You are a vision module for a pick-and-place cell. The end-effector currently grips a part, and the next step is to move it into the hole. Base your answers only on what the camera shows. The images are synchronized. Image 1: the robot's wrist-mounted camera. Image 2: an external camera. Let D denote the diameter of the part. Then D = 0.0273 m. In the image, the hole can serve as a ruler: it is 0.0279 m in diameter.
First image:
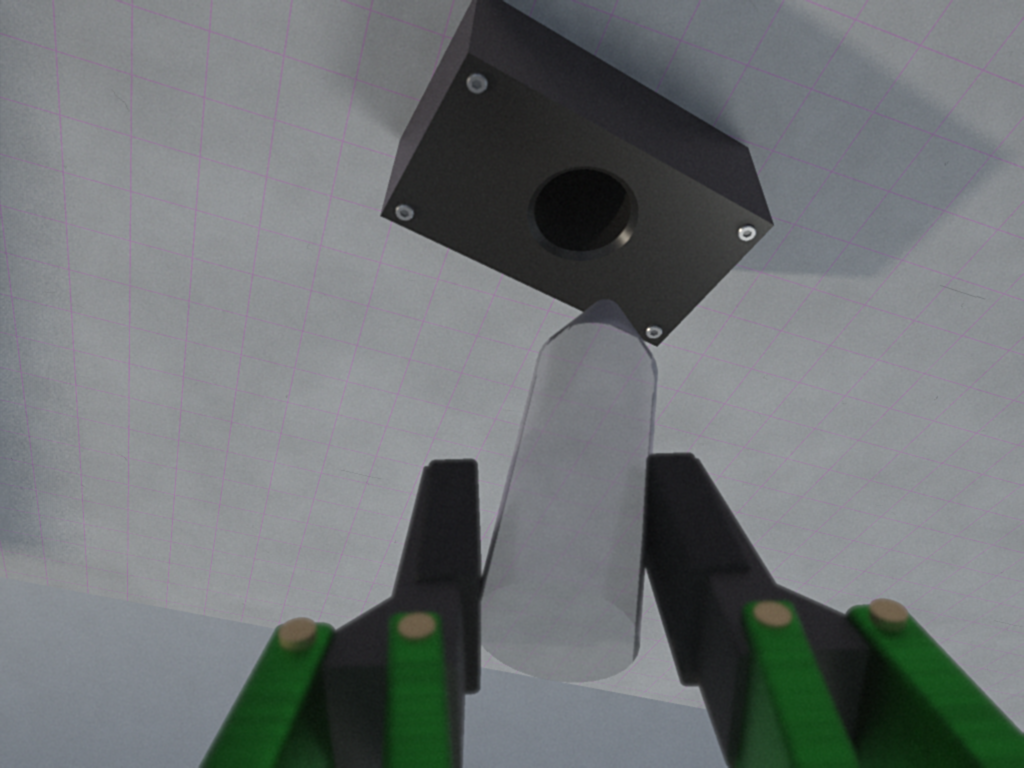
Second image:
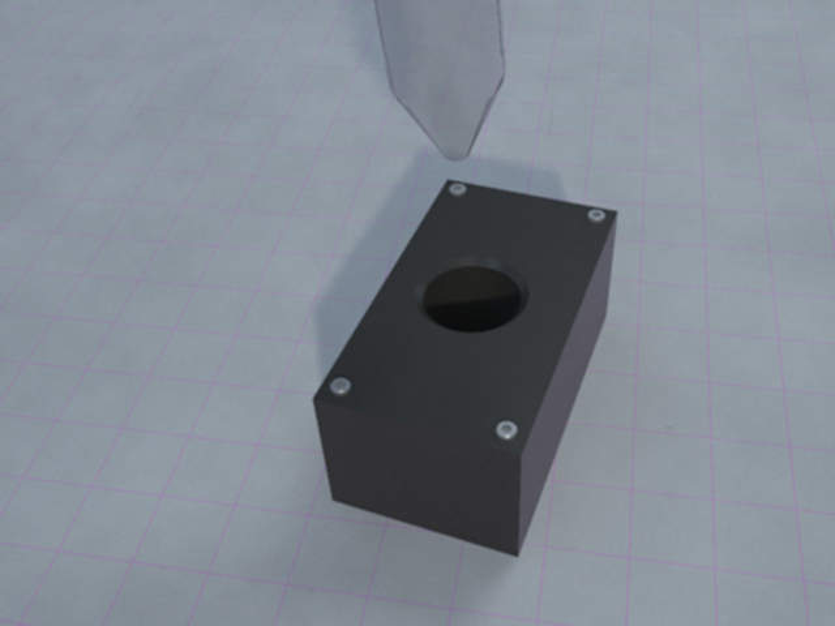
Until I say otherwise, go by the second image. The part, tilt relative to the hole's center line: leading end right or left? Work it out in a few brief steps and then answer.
Leading end at x=456, y=152
30 mm back along its center line: x=444, y=55
If it were straight, that would be at x=453, y=43
The difference has a component of 8.8 px left
At about 4.37 px/mm, that's 8.8 / 4.37 = 2.0 mm
Its tail end leans asin(2.0 / 30) = 4° that way, so its leading end points right
Answer: right
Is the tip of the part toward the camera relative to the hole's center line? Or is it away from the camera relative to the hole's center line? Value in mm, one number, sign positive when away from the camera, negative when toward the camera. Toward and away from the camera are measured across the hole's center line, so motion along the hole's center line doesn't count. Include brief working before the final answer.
The second image: leading end at x=456, y=152, hole at x=471, y=293
The first image: leading end at x=606, y=310, hole at x=582, y=215
Let g be the gap along the axis, d the offset away from the second image's camera, and s the offset to the right in the second image
s ≈ -3.0 mm
In the second image it looks 35.6 mm out along the axis: 0.74 g + 0.68 d + 0.01 s = 35.6
In the first image it looks 4.7 mm across the axis (right is positive): 0.97 d - 0.25 s = 4.7
Solving: g = 44.4 mm, d = 4.1 mm
Answer: 4.1
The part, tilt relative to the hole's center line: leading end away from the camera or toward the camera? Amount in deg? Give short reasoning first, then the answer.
If it were straight, the part would be seen about 56° from end-on
It's seen about 47° from end-on
Its tail end leans 56 - 47 = 9° toward the camera, so its leading end points away from the camera
Answer: away, 9 deg
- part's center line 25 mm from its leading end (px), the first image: x=595, y=374
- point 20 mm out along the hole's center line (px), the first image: x=584, y=257
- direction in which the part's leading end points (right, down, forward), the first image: [0.18, -0.63, 0.75]
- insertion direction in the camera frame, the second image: [0.05, 0.72, 0.69]
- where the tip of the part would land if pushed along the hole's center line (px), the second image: x=460, y=283
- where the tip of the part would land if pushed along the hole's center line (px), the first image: x=598, y=209
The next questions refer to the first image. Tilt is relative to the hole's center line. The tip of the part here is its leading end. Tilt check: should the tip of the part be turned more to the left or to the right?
left
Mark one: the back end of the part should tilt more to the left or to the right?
right
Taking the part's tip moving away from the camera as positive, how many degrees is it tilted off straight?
6°
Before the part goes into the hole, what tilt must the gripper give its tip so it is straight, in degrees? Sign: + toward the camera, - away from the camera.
+6°
